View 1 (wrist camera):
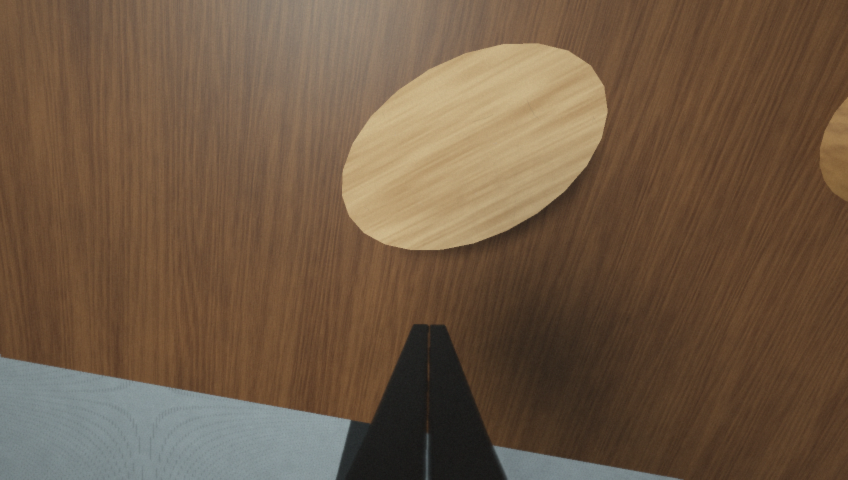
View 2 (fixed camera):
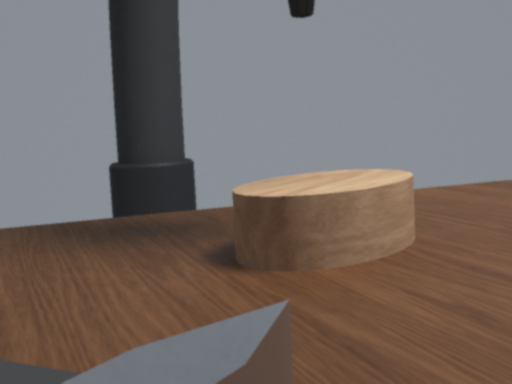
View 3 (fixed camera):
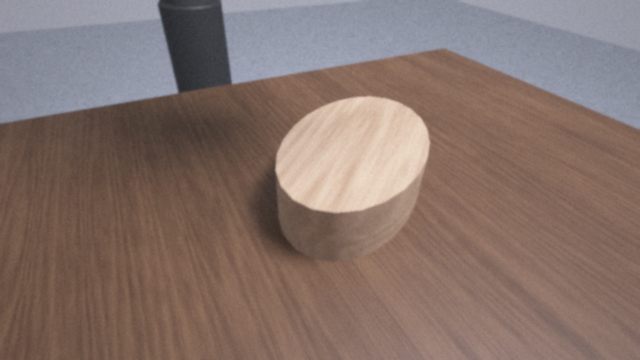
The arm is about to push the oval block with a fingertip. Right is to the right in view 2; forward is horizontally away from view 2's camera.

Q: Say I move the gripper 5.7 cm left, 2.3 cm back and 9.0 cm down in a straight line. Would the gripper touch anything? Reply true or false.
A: false
